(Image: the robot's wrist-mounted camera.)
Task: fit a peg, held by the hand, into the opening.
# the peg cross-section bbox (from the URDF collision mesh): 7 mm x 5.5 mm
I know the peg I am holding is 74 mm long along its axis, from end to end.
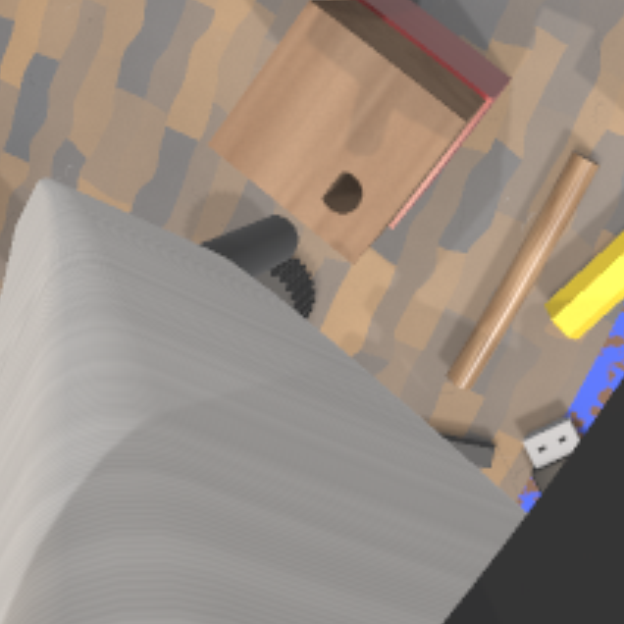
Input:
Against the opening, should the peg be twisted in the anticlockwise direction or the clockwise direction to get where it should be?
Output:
clockwise
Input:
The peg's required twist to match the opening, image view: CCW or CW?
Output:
CW
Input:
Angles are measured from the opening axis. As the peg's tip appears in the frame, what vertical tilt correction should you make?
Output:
Tip tilted up
